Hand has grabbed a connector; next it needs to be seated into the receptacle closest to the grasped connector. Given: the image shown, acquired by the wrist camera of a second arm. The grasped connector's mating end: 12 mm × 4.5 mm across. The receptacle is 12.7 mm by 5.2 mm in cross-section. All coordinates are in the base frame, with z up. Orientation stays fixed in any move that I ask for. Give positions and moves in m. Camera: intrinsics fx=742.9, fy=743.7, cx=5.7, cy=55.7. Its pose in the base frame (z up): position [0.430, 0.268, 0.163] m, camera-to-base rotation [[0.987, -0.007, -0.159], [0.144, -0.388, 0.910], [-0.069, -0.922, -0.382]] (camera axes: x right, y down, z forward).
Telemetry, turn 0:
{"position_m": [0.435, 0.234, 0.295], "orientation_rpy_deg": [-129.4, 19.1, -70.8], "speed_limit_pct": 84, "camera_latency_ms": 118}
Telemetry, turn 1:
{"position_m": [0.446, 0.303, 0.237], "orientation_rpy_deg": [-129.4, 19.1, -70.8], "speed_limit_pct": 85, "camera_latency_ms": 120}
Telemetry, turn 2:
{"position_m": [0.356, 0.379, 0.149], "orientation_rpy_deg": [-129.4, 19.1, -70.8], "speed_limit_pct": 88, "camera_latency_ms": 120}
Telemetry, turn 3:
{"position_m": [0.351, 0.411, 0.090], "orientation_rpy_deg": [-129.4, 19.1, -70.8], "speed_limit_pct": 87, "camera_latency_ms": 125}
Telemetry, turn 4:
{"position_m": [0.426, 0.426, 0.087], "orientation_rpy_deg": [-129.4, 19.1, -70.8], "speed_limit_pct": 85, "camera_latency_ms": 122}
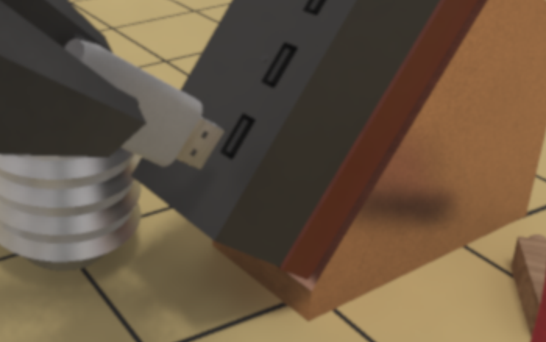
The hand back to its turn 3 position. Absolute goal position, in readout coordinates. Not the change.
[0.351, 0.411, 0.090]
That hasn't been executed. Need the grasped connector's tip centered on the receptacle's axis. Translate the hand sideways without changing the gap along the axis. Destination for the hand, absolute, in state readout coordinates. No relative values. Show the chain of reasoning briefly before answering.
Now at [0.426, 0.426, 0.087]
Move by [0.002, 0.004, 0.005]
x: 0.426 + 0.002 = 0.428
y: 0.426 + 0.004 = 0.430
z: 0.087 + 0.005 = 0.092
So: [0.428, 0.430, 0.092]
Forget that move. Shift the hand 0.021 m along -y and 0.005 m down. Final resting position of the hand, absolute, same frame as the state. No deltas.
[0.426, 0.405, 0.082]
